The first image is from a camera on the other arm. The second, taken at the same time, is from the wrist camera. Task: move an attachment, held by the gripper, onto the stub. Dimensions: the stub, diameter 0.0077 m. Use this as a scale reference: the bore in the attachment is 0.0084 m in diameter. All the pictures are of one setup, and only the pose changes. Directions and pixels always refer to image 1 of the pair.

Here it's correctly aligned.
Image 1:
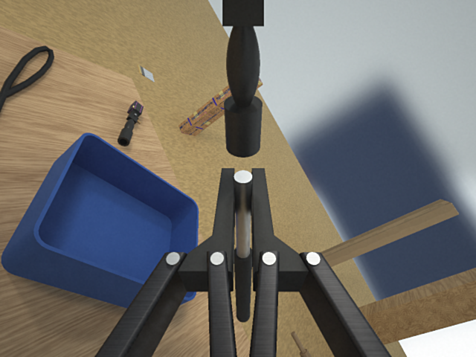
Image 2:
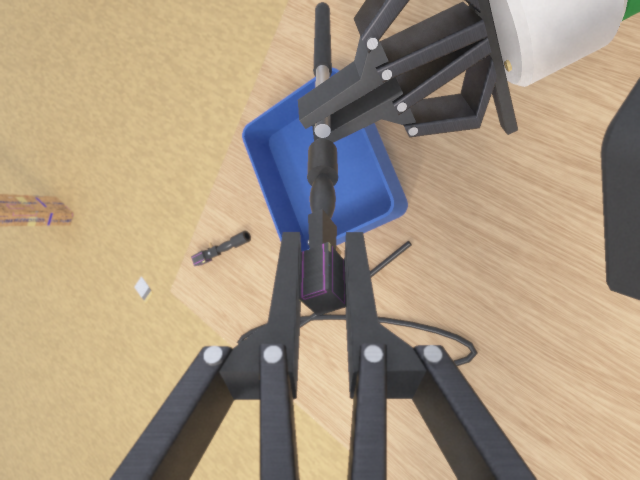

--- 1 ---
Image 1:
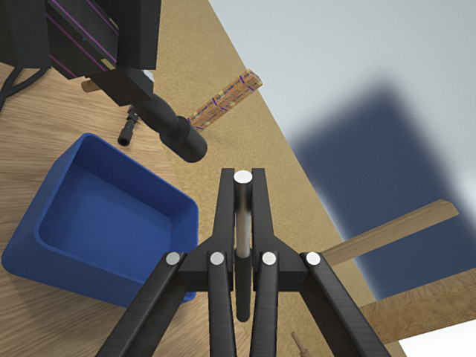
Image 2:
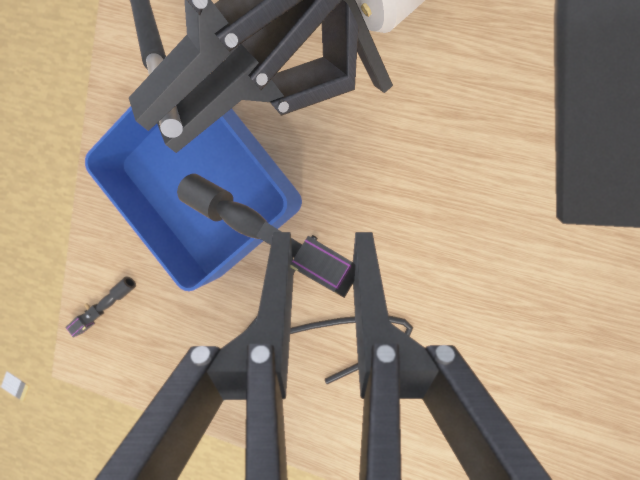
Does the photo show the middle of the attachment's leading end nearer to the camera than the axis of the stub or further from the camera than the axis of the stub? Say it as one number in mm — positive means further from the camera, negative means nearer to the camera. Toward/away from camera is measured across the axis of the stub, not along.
15.9
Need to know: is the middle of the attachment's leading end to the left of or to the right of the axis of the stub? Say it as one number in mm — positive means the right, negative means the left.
-20.4
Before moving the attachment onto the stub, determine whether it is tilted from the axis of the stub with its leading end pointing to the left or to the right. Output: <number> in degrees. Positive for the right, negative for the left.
17
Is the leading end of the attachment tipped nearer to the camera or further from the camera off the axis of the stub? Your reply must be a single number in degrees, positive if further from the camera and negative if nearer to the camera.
26

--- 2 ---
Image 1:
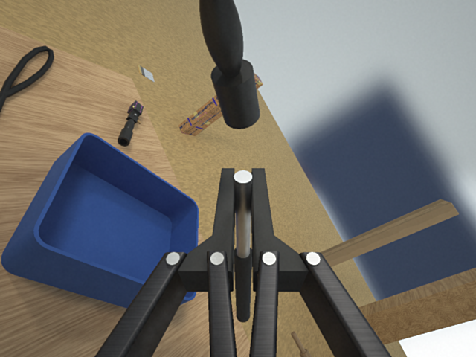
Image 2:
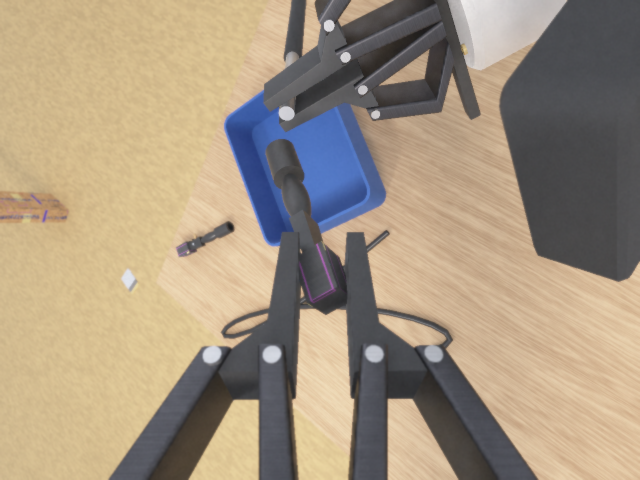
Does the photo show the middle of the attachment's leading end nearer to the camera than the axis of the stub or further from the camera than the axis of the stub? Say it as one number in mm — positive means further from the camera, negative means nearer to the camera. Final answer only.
1.8
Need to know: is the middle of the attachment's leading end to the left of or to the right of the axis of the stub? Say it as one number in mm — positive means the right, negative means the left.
-0.4
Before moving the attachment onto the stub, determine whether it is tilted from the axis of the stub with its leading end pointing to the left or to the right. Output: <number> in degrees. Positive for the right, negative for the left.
9
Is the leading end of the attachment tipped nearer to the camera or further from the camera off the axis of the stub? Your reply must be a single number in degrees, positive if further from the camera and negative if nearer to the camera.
13

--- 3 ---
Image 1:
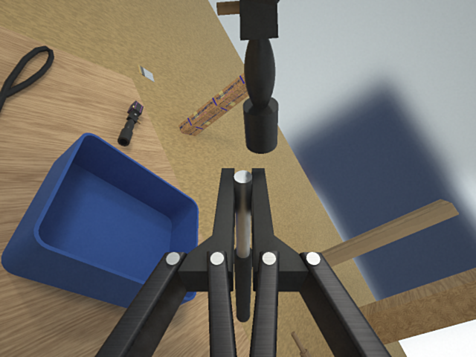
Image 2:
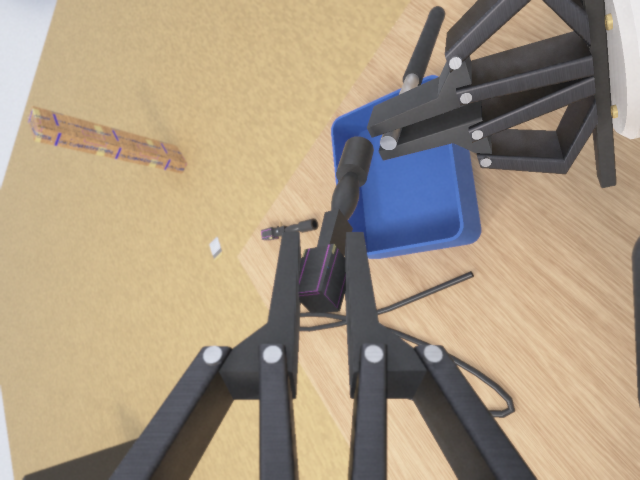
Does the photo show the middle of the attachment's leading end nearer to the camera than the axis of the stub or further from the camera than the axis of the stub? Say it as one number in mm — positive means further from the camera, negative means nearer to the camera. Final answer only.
8.5
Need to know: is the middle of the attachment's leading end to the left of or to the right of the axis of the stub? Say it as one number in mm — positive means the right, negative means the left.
7.3
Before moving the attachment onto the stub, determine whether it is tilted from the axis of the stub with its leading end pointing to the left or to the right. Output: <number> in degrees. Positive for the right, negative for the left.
4
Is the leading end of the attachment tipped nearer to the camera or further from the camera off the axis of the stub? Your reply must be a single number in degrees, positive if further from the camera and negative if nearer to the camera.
4

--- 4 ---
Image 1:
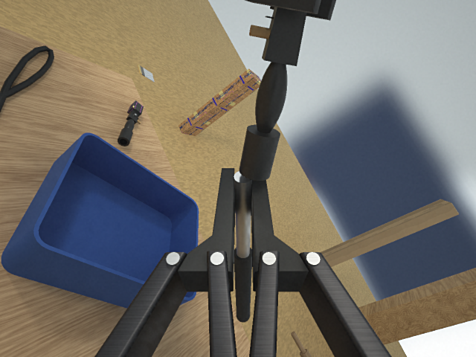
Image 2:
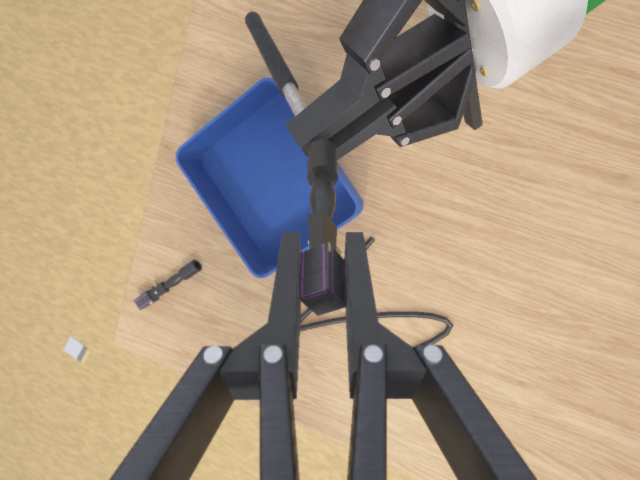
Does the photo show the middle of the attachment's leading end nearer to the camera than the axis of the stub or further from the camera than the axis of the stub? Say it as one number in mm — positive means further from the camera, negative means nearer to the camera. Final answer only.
-0.6
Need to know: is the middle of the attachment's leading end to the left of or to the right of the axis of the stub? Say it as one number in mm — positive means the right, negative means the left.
4.7
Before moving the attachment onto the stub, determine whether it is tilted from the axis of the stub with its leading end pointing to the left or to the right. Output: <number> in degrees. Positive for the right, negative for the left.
-10
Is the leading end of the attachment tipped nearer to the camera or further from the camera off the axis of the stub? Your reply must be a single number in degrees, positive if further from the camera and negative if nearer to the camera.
-16

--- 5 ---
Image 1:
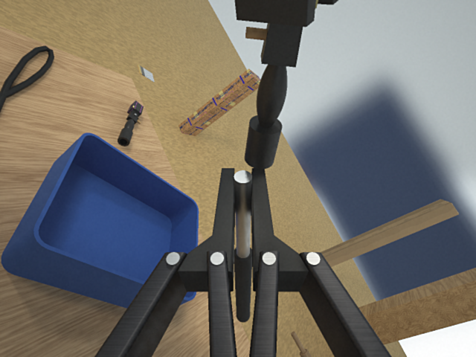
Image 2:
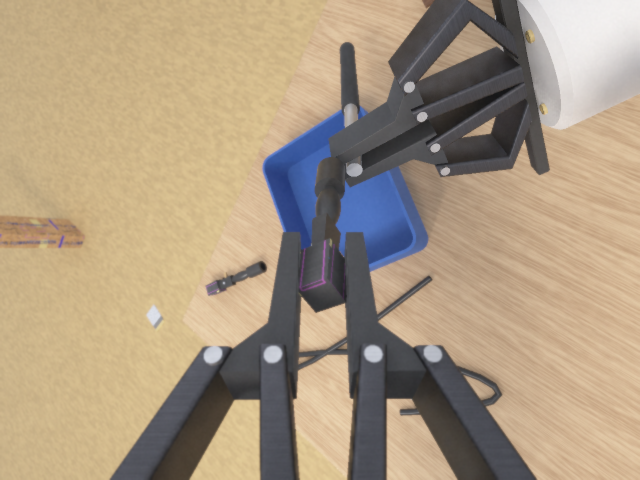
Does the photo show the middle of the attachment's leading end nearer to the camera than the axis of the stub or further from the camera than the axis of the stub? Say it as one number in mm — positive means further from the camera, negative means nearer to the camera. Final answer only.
9.0
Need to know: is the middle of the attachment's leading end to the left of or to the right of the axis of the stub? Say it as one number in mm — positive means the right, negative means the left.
6.7
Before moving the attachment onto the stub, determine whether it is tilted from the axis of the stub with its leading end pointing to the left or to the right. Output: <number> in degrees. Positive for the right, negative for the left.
-6
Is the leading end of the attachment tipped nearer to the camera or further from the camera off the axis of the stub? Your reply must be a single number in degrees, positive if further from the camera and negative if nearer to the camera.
1
